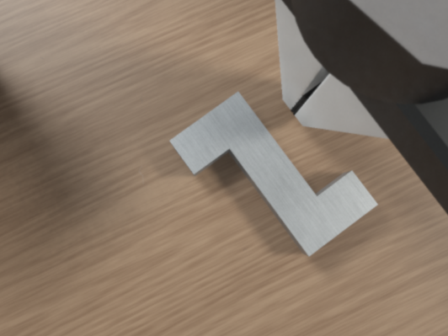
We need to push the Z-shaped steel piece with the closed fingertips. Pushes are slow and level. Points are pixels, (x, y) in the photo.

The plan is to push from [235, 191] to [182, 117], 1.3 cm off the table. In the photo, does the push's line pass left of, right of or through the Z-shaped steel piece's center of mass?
Left of it

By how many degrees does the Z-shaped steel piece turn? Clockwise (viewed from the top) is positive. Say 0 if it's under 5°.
16
